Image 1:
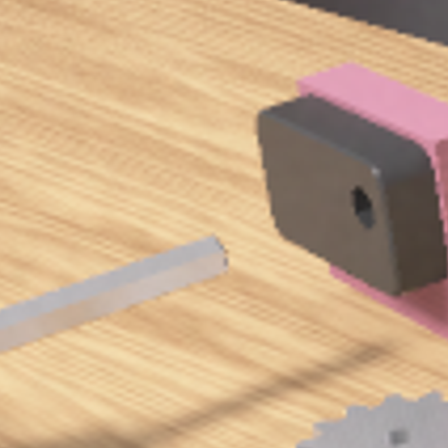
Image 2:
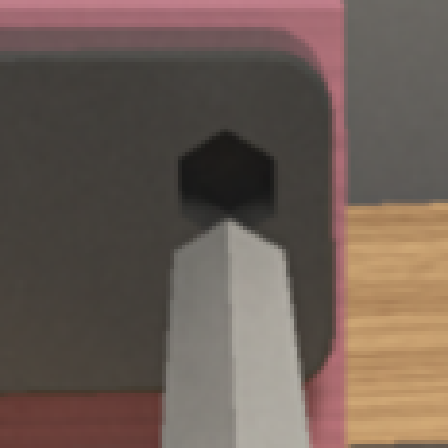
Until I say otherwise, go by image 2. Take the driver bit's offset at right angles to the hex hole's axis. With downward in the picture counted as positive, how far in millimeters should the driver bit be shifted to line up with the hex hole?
+0.8 mm
